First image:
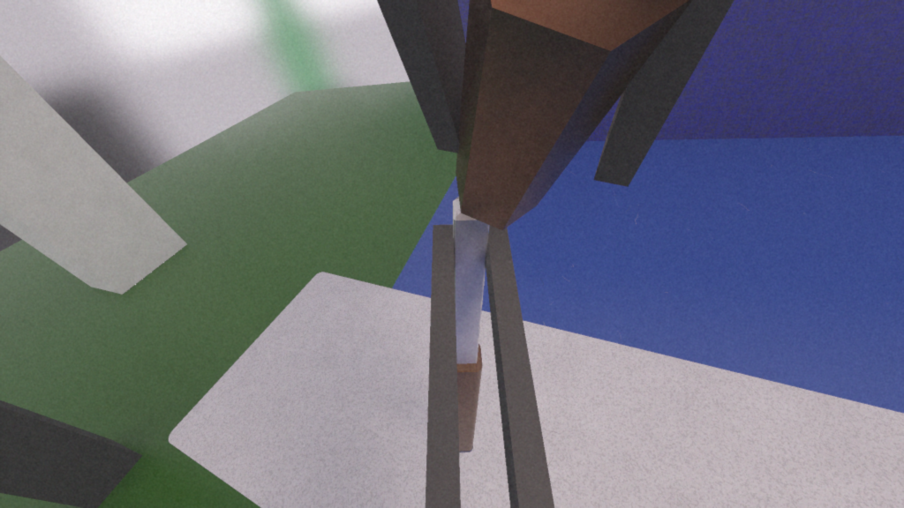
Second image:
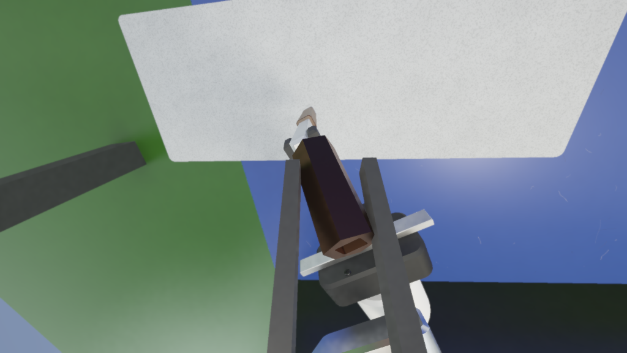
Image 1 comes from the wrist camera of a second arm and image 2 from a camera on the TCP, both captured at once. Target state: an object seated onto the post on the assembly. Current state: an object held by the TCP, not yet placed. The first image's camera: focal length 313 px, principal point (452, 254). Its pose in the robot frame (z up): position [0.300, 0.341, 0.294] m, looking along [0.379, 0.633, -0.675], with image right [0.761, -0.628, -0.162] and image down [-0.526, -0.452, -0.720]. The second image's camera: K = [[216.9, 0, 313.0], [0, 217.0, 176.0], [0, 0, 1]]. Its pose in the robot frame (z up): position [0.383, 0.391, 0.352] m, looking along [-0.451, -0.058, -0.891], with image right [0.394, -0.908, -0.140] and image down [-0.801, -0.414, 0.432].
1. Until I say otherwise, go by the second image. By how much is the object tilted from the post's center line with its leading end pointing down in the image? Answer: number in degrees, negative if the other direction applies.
-29
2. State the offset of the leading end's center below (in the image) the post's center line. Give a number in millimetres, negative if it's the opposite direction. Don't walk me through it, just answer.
0.1
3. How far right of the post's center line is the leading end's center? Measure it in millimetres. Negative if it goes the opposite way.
6.3
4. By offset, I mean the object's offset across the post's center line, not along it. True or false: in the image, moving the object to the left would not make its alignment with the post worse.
True
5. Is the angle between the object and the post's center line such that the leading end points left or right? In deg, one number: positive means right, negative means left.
-16
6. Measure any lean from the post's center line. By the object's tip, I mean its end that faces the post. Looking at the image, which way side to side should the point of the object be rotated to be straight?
Right
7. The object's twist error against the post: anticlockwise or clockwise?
The twist error is anticlockwise.
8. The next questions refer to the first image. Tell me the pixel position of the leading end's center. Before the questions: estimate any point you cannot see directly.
(495, 189)
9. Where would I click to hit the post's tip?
(471, 203)
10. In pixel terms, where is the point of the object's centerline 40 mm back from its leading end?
(550, 44)
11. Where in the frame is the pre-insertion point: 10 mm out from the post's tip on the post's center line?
(472, 168)
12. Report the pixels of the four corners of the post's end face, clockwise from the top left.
(456, 195), (484, 195), (487, 211), (456, 212)
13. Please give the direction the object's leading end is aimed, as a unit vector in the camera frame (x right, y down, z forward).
[-0.03, 0.23, 0.97]
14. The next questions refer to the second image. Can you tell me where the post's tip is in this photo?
(301, 147)
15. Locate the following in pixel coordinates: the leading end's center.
(313, 151)
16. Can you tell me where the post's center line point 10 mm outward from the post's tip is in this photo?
(299, 153)
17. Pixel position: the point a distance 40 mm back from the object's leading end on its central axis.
(342, 223)
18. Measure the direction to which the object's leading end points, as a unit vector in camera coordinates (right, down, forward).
[-0.28, -0.75, 0.60]
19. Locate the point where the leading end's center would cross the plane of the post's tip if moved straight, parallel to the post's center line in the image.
(313, 148)
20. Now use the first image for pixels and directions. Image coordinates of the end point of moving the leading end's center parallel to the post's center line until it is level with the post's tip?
(493, 209)
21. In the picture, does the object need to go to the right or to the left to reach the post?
It needs to go to the left.
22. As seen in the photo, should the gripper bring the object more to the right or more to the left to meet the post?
It should bring it more to the left.
